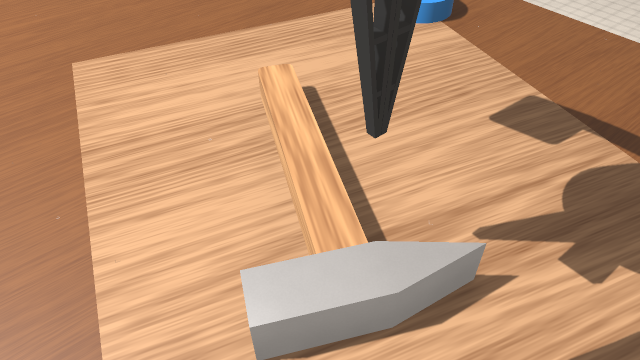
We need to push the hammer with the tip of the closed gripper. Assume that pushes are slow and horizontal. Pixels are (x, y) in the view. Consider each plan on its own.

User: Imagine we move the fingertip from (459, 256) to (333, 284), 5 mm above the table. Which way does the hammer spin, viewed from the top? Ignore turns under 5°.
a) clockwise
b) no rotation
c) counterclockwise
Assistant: b

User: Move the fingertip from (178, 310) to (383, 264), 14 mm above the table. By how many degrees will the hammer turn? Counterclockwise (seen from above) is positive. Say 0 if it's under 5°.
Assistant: 0

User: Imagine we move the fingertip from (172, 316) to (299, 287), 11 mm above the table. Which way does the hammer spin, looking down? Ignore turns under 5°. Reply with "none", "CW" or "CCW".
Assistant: none

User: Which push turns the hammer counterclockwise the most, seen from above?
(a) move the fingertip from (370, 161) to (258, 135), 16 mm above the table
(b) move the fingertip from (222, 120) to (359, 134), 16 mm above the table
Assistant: (a)
